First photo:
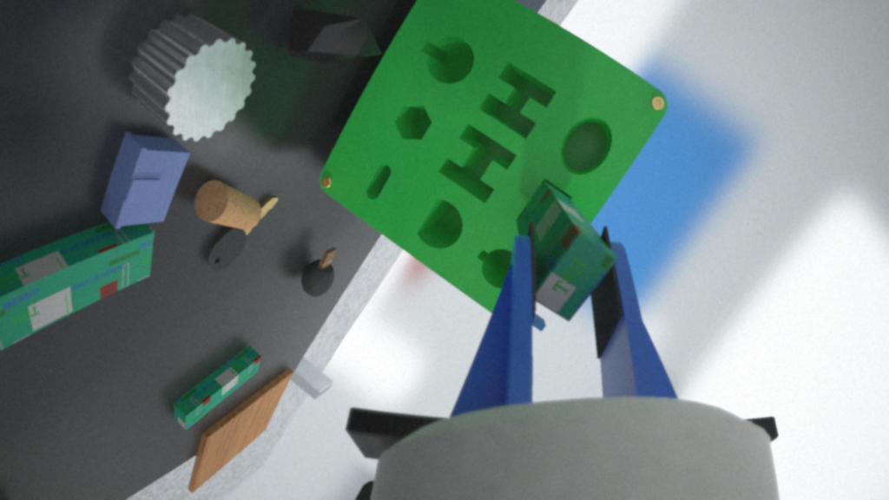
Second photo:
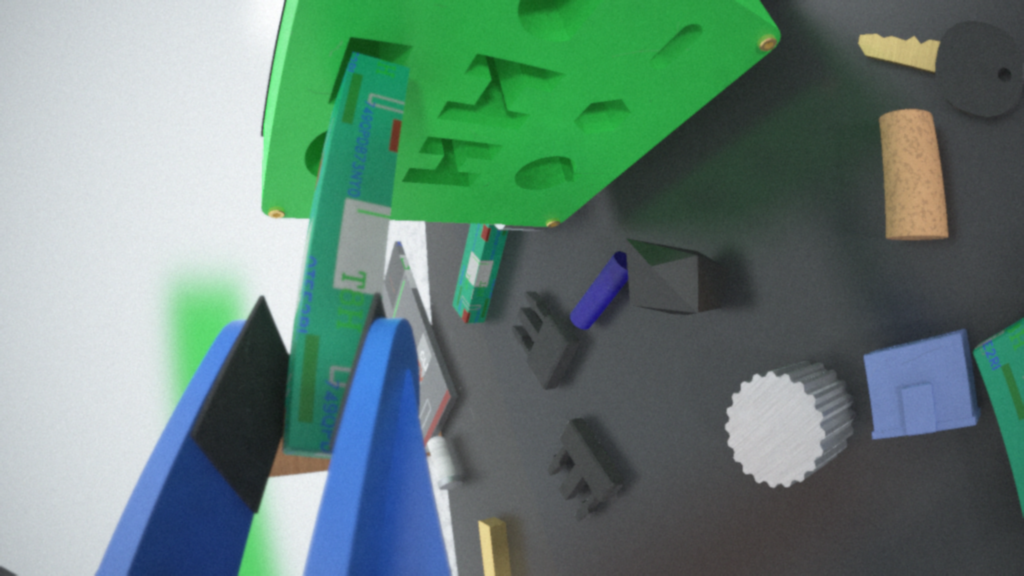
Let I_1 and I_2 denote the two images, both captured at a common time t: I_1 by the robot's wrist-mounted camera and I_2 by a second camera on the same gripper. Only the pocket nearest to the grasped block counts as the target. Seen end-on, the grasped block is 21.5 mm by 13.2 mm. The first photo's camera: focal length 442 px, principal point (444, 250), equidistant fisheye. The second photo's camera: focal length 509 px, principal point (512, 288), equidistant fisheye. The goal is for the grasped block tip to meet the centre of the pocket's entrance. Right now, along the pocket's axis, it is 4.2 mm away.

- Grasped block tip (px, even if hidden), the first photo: (542, 210)
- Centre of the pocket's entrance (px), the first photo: (543, 209)
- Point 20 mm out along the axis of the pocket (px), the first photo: (539, 215)
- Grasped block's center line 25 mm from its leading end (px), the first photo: (549, 224)
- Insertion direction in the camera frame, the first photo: [0.29, -0.21, 0.93]
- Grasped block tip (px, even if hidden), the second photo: (368, 89)
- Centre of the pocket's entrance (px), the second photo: (368, 75)
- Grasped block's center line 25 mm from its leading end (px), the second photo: (352, 176)
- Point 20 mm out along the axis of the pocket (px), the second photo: (373, 142)
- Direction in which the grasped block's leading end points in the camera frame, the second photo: [-0.01, -0.93, 0.37]
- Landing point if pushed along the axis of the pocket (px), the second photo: (368, 76)
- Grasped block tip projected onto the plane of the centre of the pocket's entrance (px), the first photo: (543, 209)
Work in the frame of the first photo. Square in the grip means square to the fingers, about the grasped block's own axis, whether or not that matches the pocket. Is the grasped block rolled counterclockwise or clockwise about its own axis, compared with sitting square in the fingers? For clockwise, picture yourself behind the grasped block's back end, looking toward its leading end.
Clockwise
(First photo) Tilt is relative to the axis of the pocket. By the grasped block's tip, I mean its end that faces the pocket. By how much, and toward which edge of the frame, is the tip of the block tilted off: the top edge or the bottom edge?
5° toward the top edge
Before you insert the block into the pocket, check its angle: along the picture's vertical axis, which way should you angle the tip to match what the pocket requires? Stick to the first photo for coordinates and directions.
Down
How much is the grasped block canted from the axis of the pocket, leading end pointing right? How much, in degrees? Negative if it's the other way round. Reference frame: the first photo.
-10
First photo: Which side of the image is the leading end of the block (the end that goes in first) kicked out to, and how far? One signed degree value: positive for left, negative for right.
10°
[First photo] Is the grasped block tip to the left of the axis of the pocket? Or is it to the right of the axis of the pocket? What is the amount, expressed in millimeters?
0.1 mm right
